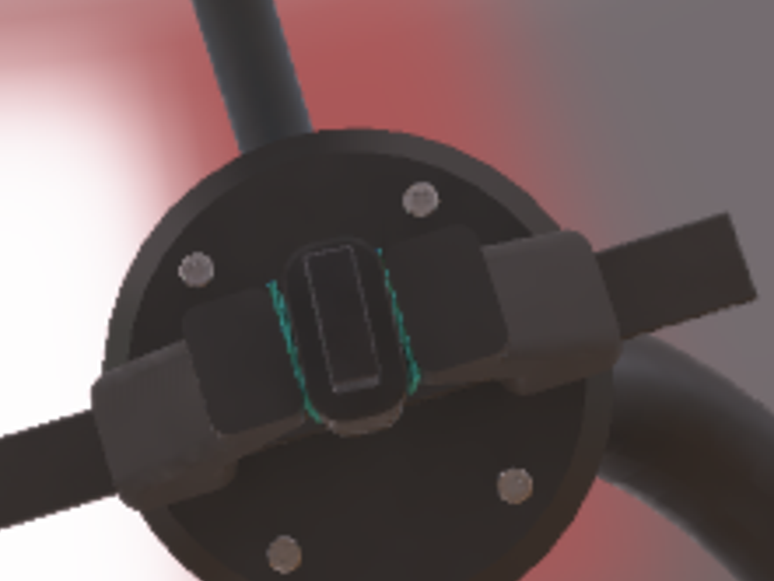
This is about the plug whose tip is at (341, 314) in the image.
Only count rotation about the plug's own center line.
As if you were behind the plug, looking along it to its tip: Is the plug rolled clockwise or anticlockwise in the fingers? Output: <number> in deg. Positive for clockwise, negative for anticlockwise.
-5.0

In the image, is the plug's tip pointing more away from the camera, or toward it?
Toward
